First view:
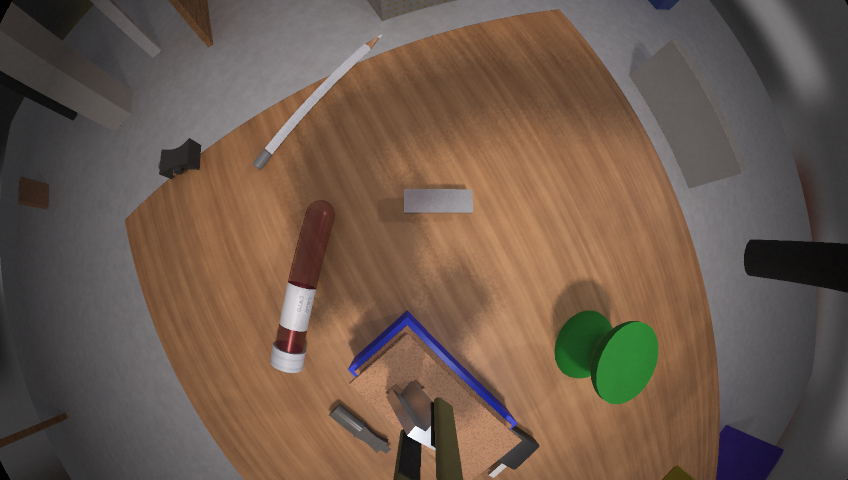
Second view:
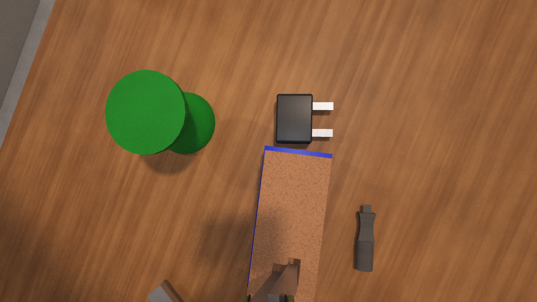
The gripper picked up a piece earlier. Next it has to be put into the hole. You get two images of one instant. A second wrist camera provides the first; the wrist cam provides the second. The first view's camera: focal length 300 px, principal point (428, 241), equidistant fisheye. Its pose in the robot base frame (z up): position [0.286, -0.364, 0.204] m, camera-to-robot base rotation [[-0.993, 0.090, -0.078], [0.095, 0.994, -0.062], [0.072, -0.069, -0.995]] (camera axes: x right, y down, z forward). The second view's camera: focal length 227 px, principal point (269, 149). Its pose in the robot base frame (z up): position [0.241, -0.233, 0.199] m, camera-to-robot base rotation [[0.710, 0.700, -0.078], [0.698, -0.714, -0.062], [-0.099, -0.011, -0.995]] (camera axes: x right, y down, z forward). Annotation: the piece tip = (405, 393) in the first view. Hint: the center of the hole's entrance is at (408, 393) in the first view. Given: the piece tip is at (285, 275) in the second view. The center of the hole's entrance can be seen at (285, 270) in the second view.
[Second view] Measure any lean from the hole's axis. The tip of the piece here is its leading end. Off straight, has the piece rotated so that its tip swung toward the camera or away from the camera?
Away from the camera
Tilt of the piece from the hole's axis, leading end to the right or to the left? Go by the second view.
right
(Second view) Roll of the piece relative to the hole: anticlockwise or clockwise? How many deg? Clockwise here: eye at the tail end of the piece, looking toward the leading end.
anticlockwise, 7°
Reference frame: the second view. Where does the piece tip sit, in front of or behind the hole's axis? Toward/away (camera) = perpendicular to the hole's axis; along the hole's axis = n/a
behind
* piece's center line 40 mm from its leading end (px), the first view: (429, 425)
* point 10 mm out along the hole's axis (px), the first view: (408, 401)
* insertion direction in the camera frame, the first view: [-0.07, 0.07, 1.00]
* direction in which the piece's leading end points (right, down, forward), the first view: [-0.31, 0.12, 0.94]
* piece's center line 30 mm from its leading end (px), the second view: (272, 296)
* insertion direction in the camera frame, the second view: [0.10, 0.01, 1.00]
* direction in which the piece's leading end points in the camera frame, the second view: [0.30, 0.16, 0.94]
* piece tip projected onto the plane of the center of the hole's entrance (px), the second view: (285, 273)
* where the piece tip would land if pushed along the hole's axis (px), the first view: (405, 391)
